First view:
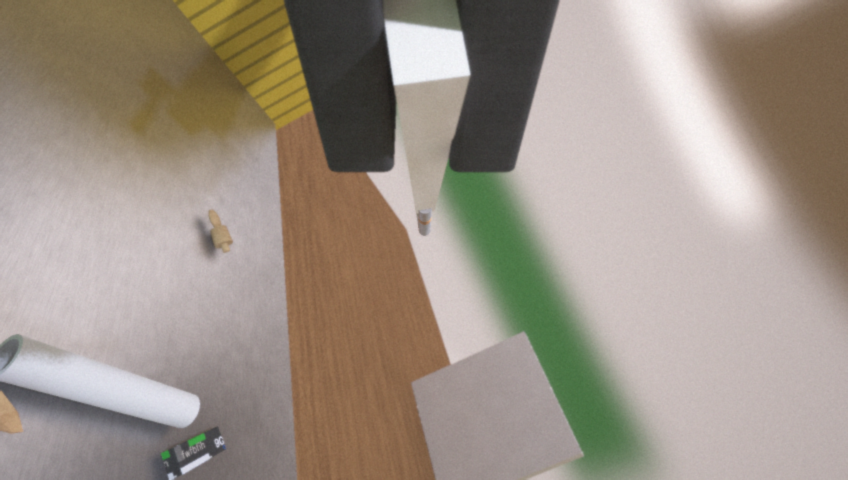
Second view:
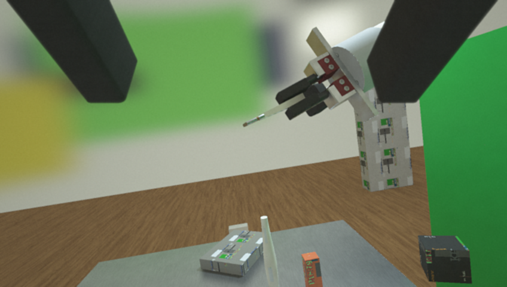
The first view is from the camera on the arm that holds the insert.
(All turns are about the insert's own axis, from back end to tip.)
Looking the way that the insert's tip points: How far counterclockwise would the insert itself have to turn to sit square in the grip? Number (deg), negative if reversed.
-8
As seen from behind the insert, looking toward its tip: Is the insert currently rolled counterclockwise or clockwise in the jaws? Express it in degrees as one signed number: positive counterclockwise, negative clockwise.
8
